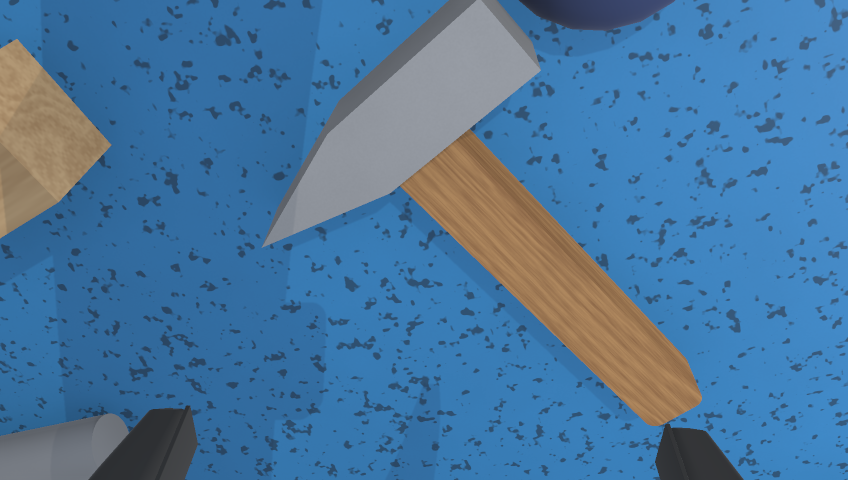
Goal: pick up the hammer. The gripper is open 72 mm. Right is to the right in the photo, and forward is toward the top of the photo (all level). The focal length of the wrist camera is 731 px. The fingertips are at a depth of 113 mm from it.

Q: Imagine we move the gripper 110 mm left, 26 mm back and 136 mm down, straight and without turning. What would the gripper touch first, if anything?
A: The wooden block
